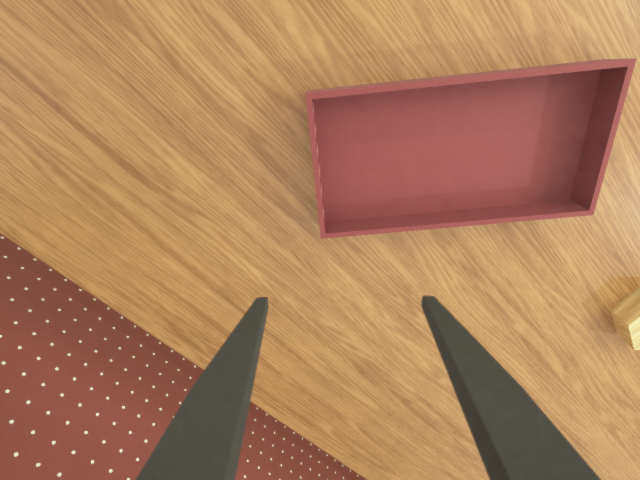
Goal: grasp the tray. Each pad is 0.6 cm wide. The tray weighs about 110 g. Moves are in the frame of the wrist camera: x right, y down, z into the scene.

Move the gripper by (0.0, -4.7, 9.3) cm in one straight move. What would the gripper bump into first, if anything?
Nothing
